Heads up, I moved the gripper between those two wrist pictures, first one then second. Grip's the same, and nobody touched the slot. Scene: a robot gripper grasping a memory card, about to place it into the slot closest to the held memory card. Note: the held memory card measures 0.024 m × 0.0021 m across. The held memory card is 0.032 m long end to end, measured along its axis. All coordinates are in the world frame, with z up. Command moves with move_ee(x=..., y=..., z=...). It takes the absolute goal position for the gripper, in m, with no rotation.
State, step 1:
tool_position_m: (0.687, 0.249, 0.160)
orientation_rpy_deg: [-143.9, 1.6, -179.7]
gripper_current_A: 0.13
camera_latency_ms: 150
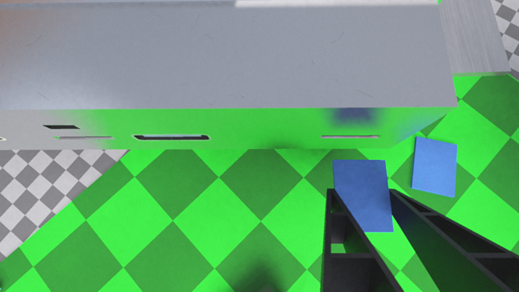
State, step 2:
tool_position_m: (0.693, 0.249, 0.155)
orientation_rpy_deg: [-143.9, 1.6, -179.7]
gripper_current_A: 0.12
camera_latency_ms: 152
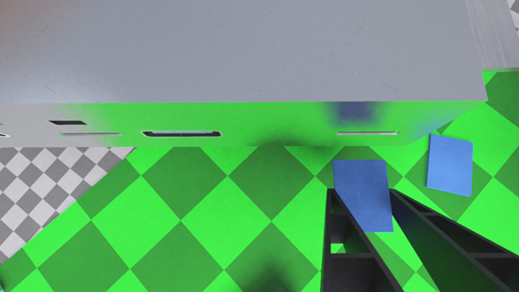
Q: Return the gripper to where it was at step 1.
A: move_ee(x=0.687, y=0.249, z=0.160)
